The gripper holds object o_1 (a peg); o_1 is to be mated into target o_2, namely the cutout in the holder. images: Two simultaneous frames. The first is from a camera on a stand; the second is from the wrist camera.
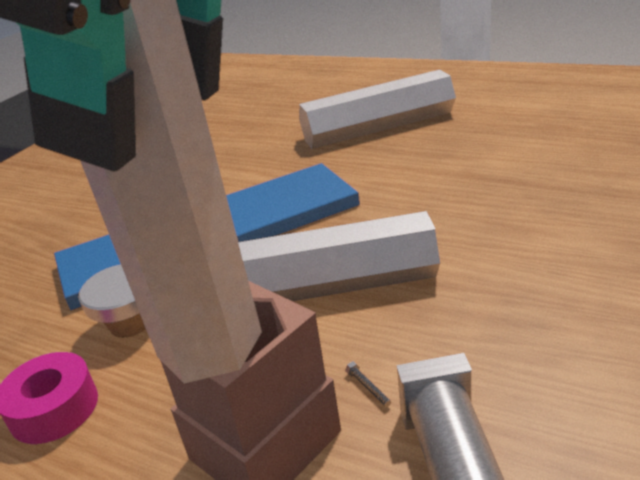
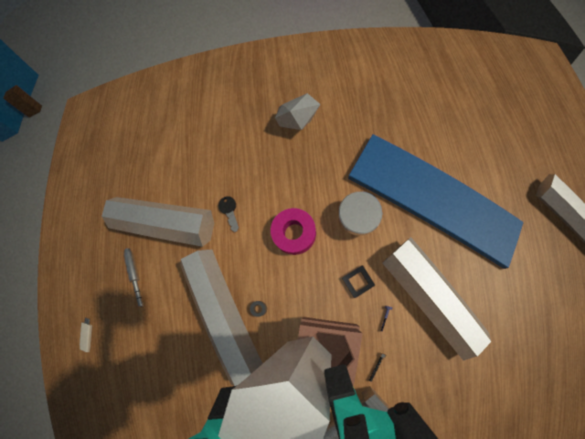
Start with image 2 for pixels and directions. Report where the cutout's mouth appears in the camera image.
(327, 356)
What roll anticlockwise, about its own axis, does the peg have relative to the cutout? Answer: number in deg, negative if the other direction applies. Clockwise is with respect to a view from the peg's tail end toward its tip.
+22.3
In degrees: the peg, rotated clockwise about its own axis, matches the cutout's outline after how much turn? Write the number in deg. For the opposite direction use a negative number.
+22.3
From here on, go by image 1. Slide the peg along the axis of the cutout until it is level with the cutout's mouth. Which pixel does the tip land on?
(212, 354)
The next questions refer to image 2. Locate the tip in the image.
(305, 360)
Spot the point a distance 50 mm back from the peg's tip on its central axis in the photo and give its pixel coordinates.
(297, 376)
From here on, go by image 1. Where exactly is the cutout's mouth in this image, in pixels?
(234, 327)
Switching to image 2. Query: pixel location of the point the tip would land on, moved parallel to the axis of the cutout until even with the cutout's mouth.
(305, 359)
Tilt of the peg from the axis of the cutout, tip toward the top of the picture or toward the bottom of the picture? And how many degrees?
Down, 0.3 deg
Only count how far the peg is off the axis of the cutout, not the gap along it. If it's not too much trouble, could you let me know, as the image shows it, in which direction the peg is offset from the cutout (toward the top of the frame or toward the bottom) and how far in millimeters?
Toward the bottom of the frame, 2.1 mm
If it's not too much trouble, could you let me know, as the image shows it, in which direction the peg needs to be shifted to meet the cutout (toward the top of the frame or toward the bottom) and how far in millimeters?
Toward the top of the frame, 2.1 mm
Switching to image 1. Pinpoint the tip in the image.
(209, 344)
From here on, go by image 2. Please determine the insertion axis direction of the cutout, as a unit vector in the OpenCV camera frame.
[0.10, 0.26, 0.96]
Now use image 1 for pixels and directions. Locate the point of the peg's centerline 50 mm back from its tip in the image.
(171, 227)
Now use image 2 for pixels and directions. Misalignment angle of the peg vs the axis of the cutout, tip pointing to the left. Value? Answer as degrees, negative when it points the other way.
-1.4
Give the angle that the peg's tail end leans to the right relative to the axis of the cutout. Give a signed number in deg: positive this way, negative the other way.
-1.4
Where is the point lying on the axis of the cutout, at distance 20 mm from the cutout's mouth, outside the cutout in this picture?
(327, 361)
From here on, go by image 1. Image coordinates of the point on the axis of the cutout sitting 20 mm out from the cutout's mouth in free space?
(224, 285)
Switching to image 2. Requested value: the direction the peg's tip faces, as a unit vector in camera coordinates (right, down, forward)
[0.13, 0.26, 0.96]
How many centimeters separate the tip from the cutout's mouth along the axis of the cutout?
0.52 cm
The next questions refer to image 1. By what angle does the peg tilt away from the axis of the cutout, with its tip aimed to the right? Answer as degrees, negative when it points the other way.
+1.2
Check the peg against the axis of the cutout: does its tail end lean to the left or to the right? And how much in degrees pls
Left, 1.2 deg
